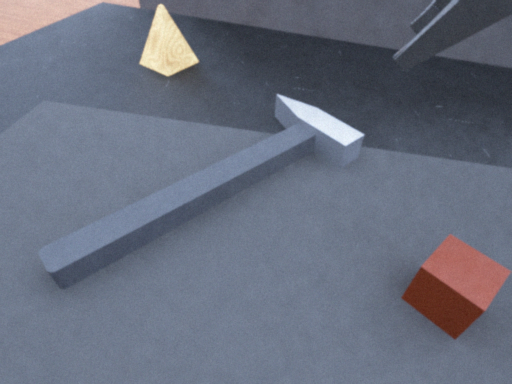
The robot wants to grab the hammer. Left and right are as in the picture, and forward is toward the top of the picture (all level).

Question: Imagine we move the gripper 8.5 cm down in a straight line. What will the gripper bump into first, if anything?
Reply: Nothing
